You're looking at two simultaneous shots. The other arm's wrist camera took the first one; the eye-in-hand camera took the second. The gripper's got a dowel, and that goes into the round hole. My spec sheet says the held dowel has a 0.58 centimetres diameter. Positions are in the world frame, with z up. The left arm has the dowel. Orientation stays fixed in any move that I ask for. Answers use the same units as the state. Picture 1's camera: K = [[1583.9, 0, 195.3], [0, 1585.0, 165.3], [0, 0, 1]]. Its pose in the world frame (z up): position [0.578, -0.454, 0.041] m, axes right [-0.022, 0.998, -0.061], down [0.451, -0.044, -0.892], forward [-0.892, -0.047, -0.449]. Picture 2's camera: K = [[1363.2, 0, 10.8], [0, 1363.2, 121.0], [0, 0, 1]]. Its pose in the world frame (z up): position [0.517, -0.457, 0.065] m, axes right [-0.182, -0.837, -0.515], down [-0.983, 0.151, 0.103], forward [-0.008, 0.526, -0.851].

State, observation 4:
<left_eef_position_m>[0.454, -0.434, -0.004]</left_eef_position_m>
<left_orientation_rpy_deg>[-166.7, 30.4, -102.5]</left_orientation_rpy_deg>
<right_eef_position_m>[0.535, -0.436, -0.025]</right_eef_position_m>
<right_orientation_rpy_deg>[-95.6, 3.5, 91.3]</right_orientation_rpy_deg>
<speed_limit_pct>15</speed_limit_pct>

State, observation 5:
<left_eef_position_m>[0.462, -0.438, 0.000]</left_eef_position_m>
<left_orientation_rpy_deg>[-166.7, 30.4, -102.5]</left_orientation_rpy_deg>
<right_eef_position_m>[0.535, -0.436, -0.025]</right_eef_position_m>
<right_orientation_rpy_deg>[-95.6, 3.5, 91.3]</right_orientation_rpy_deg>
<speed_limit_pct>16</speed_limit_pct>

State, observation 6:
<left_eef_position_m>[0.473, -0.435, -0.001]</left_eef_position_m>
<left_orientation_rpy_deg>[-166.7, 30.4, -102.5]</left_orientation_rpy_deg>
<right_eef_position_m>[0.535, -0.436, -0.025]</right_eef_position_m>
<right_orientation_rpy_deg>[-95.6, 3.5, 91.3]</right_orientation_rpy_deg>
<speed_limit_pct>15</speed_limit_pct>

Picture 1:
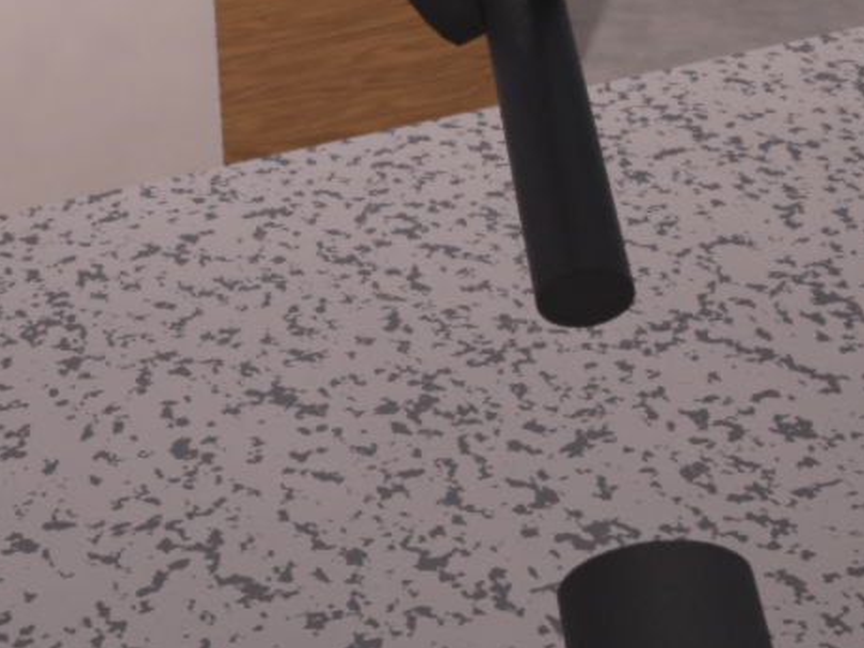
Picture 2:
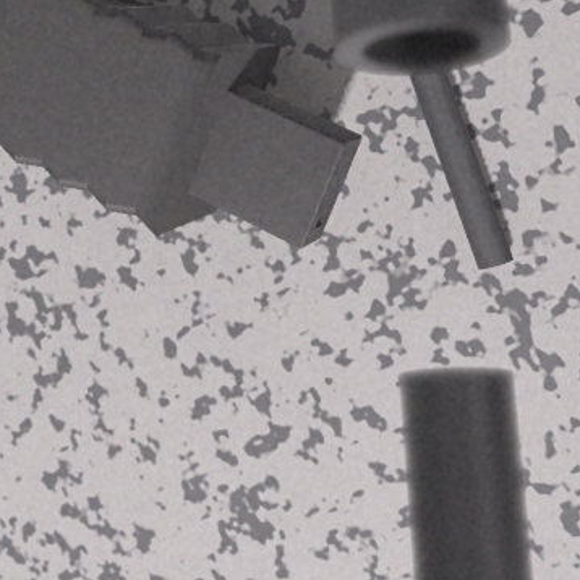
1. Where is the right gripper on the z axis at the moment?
-0.025 m
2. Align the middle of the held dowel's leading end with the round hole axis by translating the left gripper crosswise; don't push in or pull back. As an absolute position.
[0.473, -0.435, -0.001]
